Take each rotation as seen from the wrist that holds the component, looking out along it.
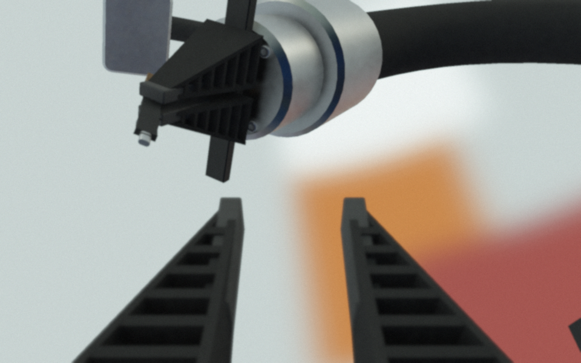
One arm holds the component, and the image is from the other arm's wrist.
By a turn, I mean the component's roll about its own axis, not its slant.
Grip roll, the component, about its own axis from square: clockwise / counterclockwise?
counterclockwise
